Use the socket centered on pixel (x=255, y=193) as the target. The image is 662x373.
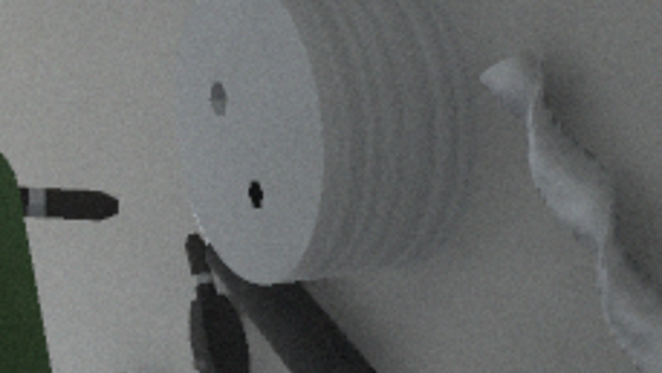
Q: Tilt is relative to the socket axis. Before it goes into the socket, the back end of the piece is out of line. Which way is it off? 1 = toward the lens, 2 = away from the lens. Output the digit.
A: 2

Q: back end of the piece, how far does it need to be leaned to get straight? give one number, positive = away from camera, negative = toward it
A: -11°

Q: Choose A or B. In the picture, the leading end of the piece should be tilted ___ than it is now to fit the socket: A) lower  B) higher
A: B

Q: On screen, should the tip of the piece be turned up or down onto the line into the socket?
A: up

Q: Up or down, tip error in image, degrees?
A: Down 10°

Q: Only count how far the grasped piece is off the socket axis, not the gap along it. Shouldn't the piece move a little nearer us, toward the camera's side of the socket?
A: No
